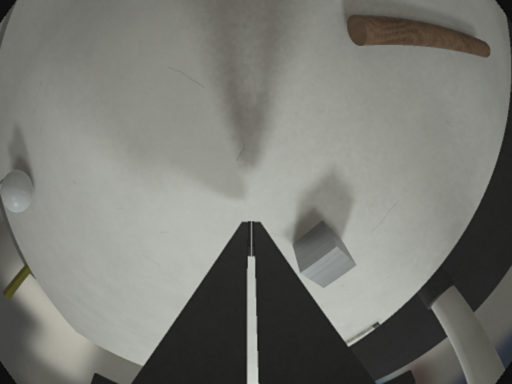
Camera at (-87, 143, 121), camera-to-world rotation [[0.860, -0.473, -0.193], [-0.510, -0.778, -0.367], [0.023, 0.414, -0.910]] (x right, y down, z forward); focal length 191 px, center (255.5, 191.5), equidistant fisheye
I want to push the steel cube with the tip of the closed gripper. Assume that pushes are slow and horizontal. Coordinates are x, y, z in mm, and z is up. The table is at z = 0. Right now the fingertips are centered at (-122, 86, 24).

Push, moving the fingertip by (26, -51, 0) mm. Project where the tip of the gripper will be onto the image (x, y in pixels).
(318, 257)

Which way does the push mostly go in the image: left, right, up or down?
right

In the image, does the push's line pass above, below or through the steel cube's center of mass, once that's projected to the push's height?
Through it

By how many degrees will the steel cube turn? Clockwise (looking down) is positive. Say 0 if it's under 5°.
0
